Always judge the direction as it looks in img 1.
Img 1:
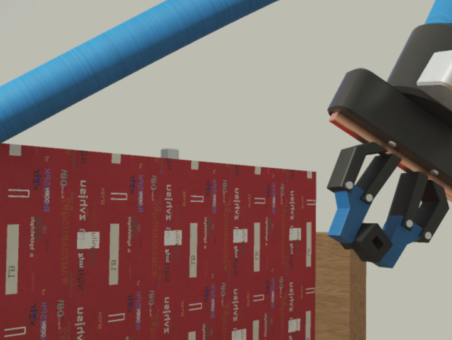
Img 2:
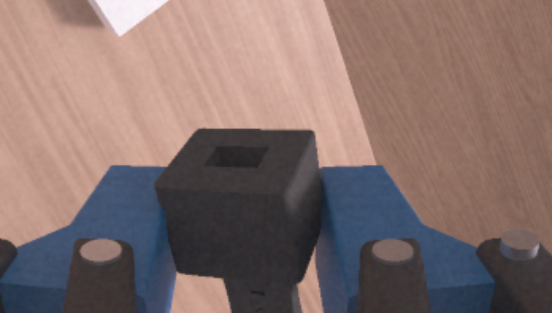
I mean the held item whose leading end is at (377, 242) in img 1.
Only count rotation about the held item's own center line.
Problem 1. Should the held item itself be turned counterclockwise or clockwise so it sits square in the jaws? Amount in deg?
18° counterclockwise

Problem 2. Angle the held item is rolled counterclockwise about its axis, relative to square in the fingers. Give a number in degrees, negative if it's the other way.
-18
